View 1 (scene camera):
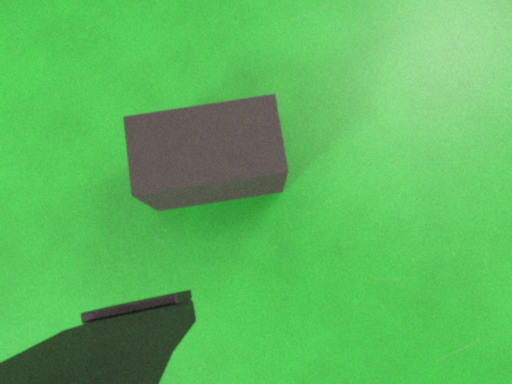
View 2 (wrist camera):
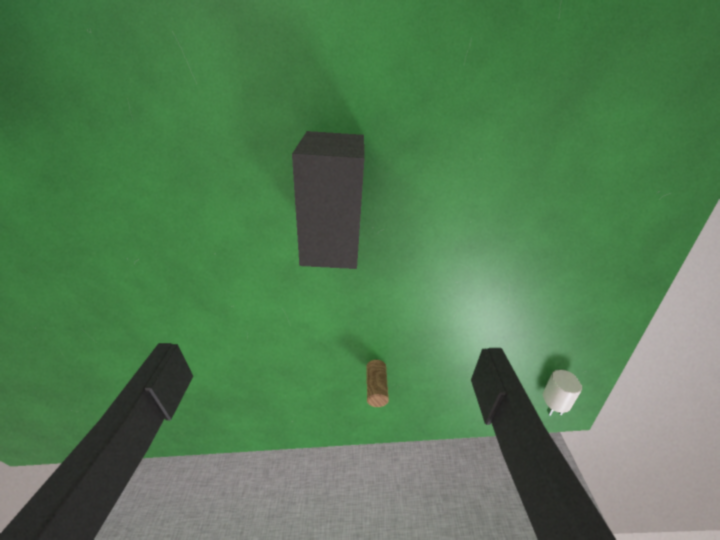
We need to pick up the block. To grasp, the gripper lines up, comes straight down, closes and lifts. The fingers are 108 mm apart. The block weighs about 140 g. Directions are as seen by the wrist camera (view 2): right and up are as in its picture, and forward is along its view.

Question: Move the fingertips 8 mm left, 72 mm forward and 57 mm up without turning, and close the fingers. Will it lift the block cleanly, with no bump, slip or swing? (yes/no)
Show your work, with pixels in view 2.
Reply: Open fingertips: (239, 231) and (417, 233)
Their height above the table: 57 mm
Way in: clear.
Between the pads: nothing. They close 3 mm short of it.
Answer: no
